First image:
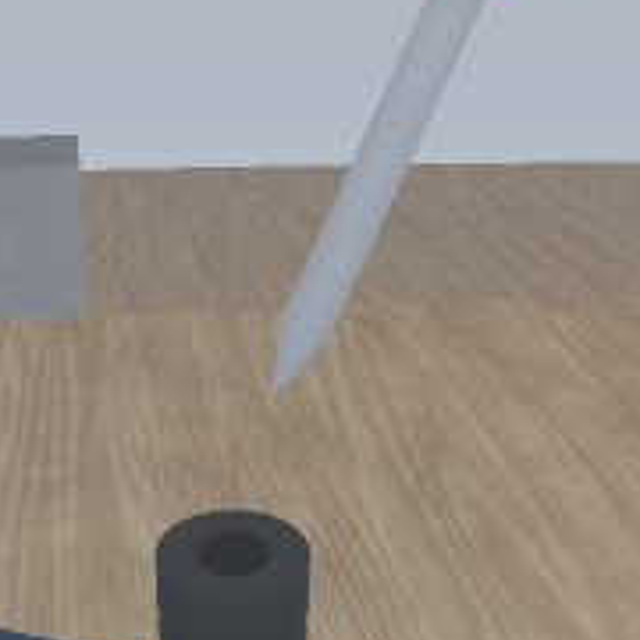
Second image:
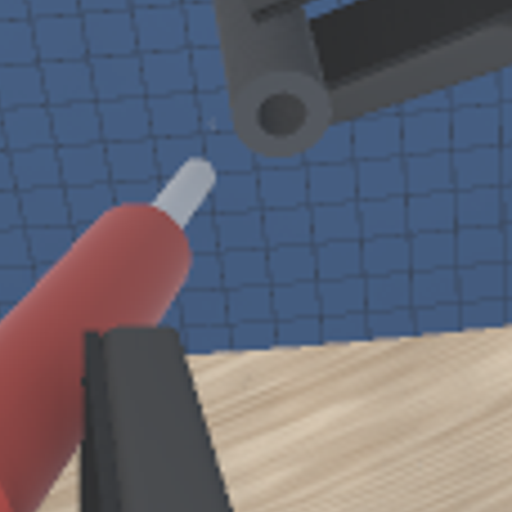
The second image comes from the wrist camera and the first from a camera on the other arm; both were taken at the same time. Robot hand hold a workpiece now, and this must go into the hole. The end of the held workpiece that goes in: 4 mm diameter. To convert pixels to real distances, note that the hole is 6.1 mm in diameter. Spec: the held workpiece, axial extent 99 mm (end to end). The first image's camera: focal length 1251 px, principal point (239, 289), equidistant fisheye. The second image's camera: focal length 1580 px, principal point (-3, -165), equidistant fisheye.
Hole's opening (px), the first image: (232, 552)
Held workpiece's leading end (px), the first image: (275, 390)
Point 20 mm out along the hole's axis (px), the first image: (231, 317)
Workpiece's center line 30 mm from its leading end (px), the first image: (434, 45)
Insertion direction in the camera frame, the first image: [0.00, 0.92, 0.40]
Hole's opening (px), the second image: (282, 114)
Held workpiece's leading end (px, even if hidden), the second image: (206, 164)
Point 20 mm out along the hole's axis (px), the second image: (301, 205)
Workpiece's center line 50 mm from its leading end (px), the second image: (110, 290)
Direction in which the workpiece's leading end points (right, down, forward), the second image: [0.29, -0.01, 0.96]
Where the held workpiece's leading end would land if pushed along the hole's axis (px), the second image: (201, 124)
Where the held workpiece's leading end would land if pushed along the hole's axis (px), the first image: (273, 488)
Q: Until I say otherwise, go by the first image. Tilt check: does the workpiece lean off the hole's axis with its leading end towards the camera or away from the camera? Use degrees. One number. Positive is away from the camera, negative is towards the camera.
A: -4
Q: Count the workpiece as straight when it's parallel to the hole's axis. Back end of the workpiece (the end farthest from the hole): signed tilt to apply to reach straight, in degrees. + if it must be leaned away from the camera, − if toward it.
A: -4°
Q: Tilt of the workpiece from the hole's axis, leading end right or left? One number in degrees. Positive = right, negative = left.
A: -23
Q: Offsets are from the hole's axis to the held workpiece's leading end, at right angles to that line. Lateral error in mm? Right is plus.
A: 3.2 mm
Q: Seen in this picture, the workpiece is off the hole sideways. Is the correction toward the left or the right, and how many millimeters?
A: Toward the left, 3.2 mm
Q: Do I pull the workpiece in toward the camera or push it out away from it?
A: Pull it in toward the camera, 9.3 mm.
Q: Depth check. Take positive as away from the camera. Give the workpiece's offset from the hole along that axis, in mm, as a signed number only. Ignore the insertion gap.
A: +9.3
